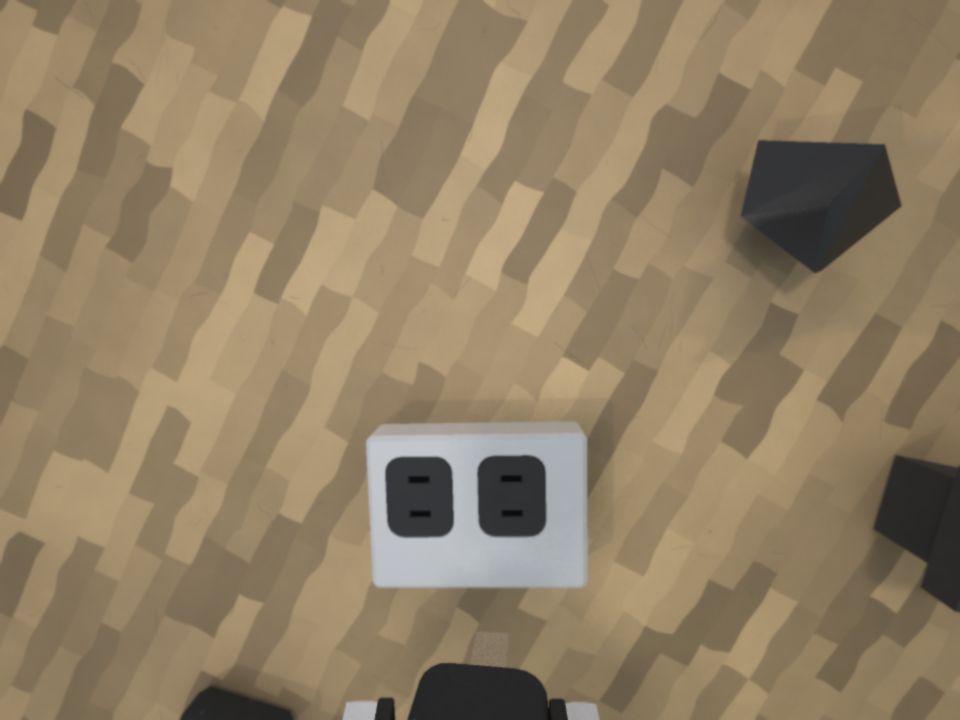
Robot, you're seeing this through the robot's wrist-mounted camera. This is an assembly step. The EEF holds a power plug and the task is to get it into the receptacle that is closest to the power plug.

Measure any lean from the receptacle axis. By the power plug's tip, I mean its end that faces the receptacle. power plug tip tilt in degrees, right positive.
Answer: 4
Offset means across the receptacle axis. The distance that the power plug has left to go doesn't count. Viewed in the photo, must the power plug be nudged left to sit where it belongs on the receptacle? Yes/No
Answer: No
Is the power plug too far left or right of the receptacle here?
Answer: left
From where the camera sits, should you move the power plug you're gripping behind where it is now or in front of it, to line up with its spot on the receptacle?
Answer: In front
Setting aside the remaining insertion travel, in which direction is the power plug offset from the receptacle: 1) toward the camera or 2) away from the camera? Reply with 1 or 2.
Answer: 2
